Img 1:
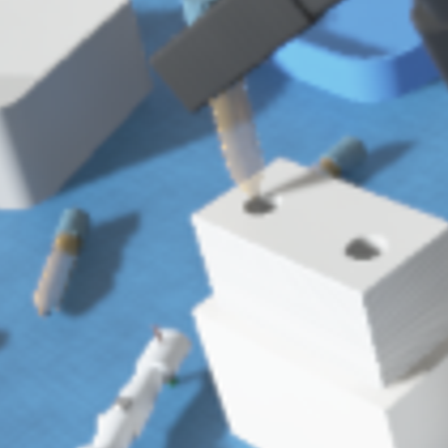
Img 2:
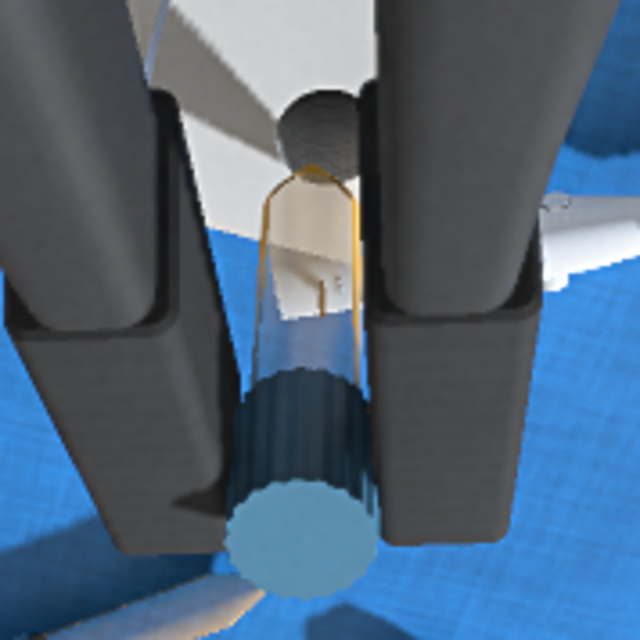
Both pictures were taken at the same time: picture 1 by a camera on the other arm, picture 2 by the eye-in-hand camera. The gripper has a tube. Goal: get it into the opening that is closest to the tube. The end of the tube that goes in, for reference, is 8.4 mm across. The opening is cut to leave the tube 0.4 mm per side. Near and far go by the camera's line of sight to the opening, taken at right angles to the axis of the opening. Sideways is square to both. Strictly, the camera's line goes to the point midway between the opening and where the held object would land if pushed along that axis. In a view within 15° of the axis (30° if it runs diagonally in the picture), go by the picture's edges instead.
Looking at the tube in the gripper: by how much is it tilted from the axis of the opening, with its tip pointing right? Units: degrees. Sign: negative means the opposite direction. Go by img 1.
0
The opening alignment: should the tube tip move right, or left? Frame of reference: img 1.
Right
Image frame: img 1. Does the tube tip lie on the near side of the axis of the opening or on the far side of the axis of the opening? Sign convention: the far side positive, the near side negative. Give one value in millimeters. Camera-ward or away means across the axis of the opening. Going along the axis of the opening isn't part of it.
3.1
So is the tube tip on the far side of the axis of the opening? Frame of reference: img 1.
Yes
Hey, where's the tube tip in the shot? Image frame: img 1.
x=253, y=195
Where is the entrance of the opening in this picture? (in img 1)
x=262, y=204
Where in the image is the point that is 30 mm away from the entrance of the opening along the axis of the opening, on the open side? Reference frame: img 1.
x=234, y=88
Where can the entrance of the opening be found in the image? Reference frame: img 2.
x=328, y=138
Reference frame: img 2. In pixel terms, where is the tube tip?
x=311, y=174
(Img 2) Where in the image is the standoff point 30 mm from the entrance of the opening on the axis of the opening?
x=325, y=324
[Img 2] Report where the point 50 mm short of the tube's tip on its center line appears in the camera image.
x=301, y=528
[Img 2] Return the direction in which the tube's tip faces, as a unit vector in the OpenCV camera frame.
[0.04, -0.65, 0.76]
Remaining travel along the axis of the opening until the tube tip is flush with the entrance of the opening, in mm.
0.8 mm
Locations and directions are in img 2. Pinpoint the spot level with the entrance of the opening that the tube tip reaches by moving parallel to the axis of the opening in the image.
x=311, y=170
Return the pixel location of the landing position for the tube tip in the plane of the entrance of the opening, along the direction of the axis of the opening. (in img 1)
x=254, y=198
